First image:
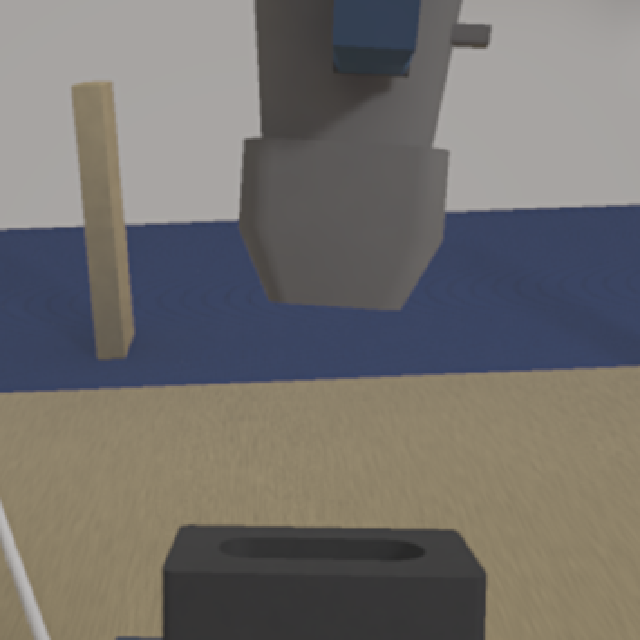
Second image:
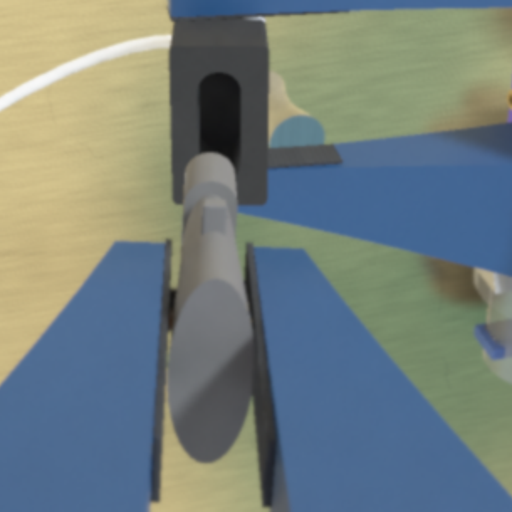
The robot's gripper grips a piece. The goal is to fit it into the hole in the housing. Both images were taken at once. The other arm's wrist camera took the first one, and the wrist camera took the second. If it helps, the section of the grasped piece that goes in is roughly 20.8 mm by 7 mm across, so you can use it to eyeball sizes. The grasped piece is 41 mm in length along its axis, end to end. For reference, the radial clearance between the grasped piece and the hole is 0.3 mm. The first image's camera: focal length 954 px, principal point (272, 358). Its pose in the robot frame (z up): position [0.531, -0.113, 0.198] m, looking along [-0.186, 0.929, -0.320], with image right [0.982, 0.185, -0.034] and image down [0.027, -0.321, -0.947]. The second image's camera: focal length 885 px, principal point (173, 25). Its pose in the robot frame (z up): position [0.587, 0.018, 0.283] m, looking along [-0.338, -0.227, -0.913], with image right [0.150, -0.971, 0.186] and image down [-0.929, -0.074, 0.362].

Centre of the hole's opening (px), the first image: (321, 548)
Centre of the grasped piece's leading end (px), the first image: (334, 305)
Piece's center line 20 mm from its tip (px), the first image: (348, 105)
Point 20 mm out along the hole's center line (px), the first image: (325, 354)
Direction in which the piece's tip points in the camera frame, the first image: [-0.07, 0.99, 0.12]
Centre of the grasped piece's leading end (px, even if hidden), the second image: (206, 196)
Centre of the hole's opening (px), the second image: (219, 128)
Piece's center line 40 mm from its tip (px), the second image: (210, 371)
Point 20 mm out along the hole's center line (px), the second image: (218, 185)
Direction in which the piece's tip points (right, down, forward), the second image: [0.02, -0.28, 0.96]
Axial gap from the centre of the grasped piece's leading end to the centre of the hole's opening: 25.0 mm
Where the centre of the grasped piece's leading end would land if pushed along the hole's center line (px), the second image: (209, 123)
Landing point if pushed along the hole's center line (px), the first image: (329, 543)
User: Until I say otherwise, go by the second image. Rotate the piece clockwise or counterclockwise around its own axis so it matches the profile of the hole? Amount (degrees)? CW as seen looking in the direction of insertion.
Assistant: Counterclockwise, 4°
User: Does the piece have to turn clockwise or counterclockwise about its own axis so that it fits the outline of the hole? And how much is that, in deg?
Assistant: Counterclockwise, 4°
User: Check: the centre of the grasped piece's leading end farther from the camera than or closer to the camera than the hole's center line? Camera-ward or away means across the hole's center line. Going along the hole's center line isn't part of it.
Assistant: Closer
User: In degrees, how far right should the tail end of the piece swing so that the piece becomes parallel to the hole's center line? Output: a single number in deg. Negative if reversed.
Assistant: -2
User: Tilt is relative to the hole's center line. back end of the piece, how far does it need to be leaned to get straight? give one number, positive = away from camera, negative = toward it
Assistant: +3°
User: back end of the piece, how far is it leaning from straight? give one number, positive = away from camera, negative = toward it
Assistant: -3°
